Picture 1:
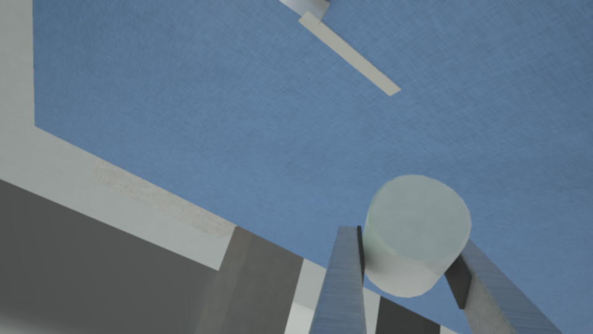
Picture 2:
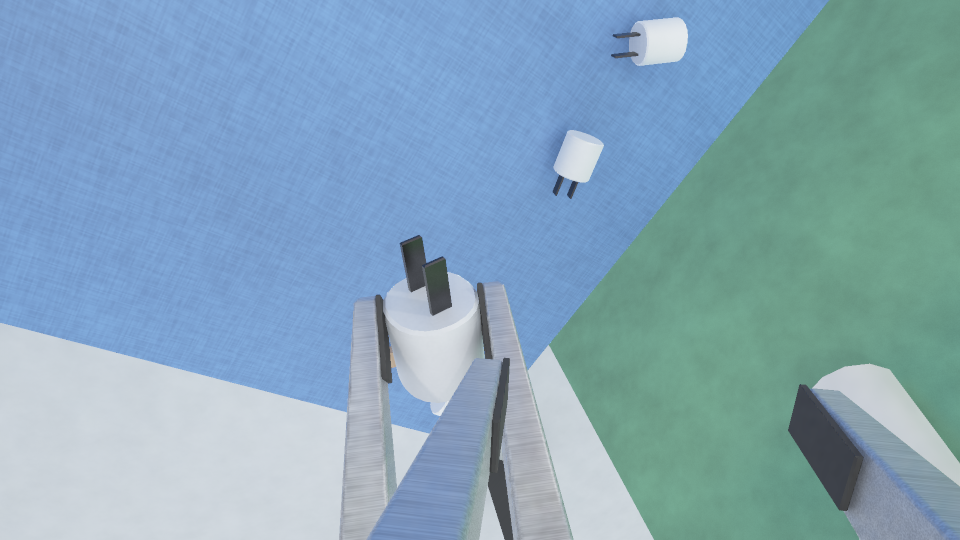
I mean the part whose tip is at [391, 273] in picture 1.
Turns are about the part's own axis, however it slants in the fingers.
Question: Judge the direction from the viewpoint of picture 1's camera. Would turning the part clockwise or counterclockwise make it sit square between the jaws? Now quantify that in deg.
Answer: counterclockwise, 27.0 deg
